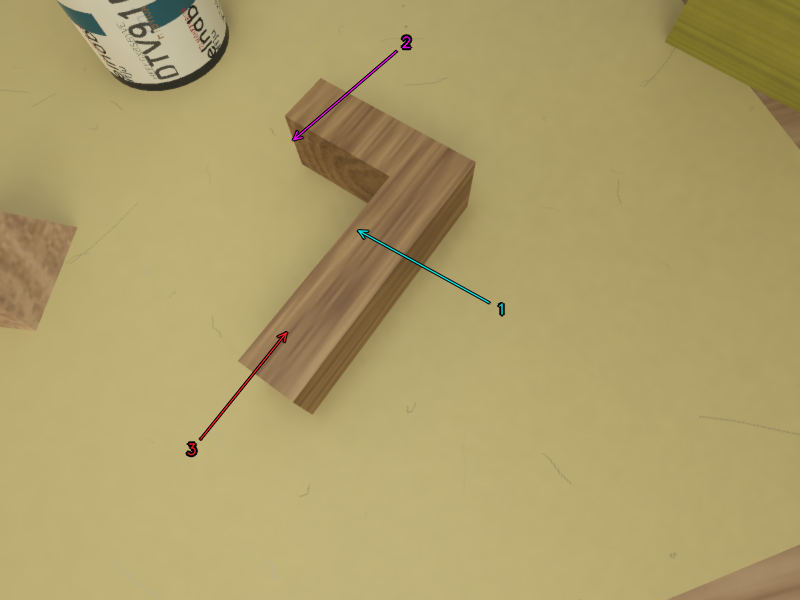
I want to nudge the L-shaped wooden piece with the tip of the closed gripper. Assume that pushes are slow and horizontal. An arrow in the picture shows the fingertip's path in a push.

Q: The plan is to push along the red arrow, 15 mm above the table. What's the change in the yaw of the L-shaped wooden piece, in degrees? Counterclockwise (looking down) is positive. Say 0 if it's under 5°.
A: 0
